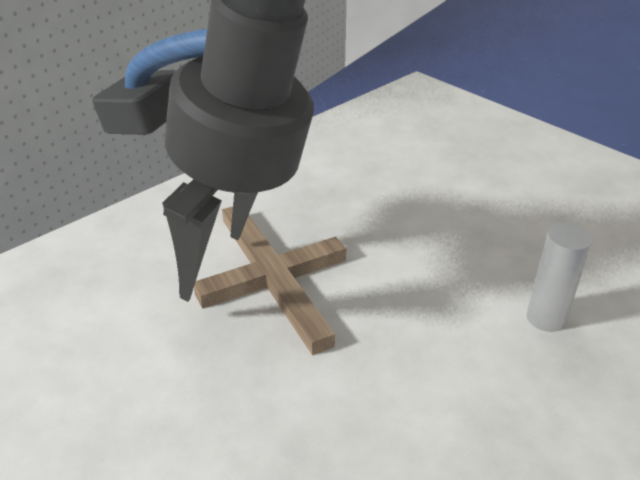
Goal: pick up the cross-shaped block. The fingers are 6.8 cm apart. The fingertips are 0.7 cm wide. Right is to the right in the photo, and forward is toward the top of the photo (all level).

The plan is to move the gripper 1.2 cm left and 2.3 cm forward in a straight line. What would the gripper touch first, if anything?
Nothing
